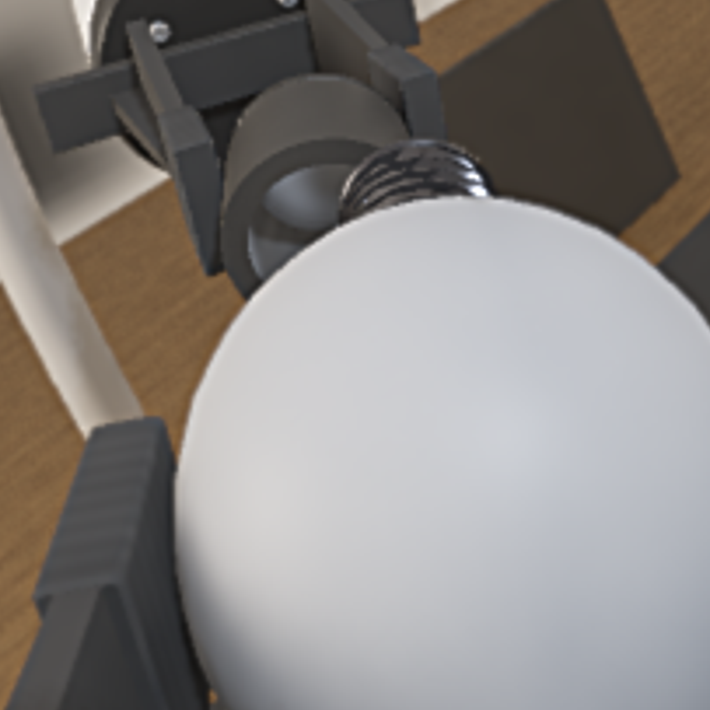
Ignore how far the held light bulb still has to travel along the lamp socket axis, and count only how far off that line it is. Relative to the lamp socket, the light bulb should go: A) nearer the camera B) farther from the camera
B

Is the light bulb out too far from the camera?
No

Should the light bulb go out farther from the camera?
Yes

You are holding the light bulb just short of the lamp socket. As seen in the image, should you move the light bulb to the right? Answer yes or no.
No

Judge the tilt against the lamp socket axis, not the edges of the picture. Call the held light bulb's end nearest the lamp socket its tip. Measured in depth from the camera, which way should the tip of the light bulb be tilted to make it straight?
Toward the camera

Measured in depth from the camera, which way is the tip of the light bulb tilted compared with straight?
Away from the camera

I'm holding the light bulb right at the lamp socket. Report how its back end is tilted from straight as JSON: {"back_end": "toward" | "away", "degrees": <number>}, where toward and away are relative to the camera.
{"back_end": "toward", "degrees": 2}

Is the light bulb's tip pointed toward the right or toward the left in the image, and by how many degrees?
Toward the right, 4°
